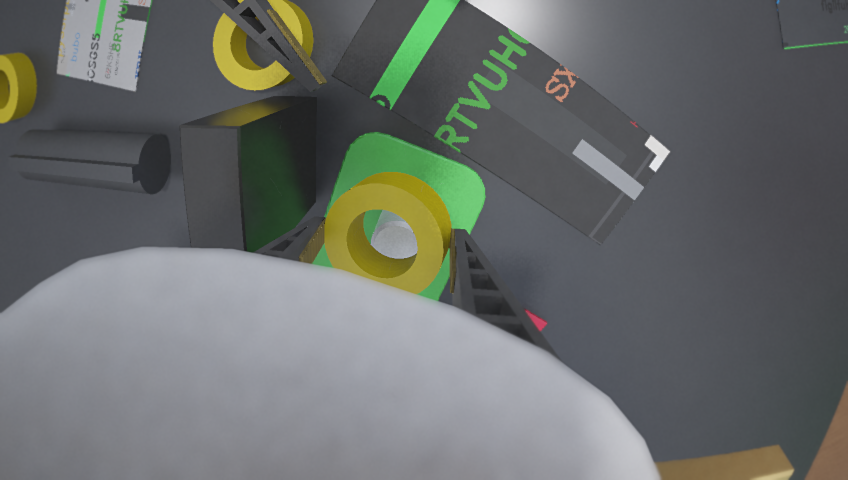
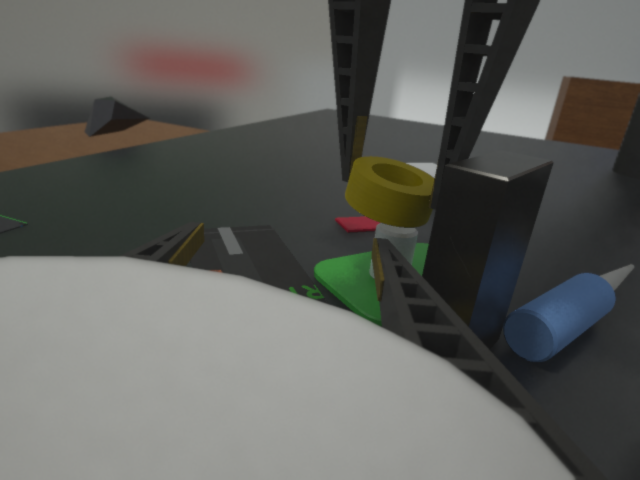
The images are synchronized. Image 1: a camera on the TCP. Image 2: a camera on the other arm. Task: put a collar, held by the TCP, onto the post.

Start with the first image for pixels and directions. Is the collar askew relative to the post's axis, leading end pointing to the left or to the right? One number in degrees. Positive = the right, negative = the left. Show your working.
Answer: Leading end at (395, 227)
10 mm back along its center line: (385, 239)
If it were straight, that would be at (391, 240)
The difference has a component of 6.4 px to the left
At about 3.55 px/mm, that's 6.4 / 3.55 = 1.8 mm
Its rear end leans asin(1.8 / 10) = 10° that way, so its leading end points to the right
Final answer: 10
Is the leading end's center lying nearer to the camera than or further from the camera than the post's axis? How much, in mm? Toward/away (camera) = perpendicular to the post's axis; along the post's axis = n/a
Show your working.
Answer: The first image: leading end at (395, 227), post at (396, 247)
The second image: leading end at (386, 205), post at (397, 226)
Let g be the gap along the axis, d the offset away from the first image's camera, and s the offset to the right in the first image
s ≈ -2.0 mm
In the first image it looks -5.6 mm out along the axis: 0.42 g + 0.91 d + 0.01 s = -5.6
In the second image it looks 7.6 mm out along the axis: 0.94 g + 0.27 d + 0.21 s = 7.6
Solving: g = 11.9 mm, d = -11.6 mm
Final answer: nearer, 11.6 mm
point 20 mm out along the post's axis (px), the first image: (389, 274)
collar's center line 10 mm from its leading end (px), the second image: (394, 183)
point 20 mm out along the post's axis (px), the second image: (405, 181)
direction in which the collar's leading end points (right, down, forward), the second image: [-0.23, 0.84, 0.49]
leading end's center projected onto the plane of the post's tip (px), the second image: (382, 233)
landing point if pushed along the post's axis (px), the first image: (398, 214)
